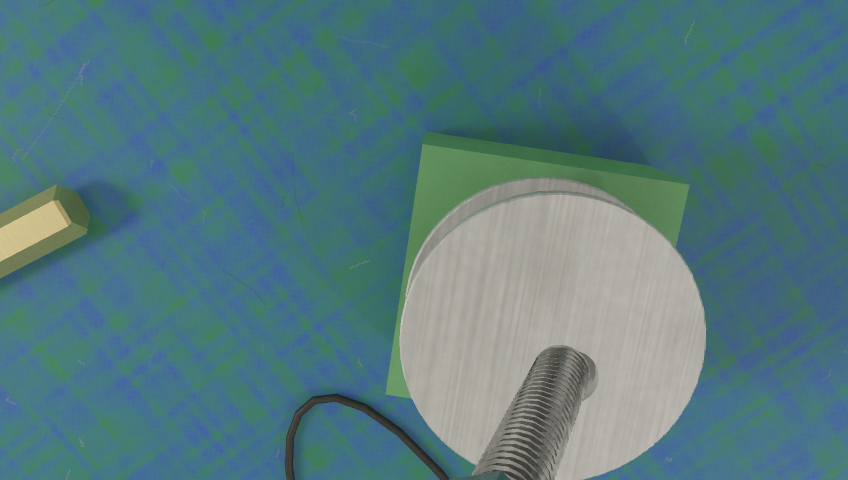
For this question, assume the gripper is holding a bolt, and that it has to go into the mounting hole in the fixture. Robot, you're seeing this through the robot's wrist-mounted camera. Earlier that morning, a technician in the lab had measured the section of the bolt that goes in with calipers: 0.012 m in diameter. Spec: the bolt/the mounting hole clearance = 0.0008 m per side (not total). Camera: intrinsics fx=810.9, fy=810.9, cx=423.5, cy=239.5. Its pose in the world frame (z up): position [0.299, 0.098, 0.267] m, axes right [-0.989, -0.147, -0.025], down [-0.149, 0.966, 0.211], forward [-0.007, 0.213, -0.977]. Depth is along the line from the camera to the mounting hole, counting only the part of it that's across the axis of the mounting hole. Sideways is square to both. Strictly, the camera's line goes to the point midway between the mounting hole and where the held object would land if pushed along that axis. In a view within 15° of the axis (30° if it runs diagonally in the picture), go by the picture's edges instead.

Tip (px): (561, 370)
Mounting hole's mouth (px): (569, 377)
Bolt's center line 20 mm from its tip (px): (543, 410)
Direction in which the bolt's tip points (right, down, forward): [0.32, -0.22, 0.92]

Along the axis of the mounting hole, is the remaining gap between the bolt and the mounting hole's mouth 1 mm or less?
No
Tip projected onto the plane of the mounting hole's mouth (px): (549, 337)
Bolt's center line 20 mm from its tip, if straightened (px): (577, 410)

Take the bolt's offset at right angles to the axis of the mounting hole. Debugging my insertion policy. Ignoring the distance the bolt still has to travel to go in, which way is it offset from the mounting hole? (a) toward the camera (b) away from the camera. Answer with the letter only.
a

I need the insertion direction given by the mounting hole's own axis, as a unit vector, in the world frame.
[0.00, 0.00, -1.00]

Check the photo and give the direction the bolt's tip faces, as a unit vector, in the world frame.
[-0.29, -0.07, -0.95]

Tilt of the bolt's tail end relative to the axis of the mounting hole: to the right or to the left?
Left

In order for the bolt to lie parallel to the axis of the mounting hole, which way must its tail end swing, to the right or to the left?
Right
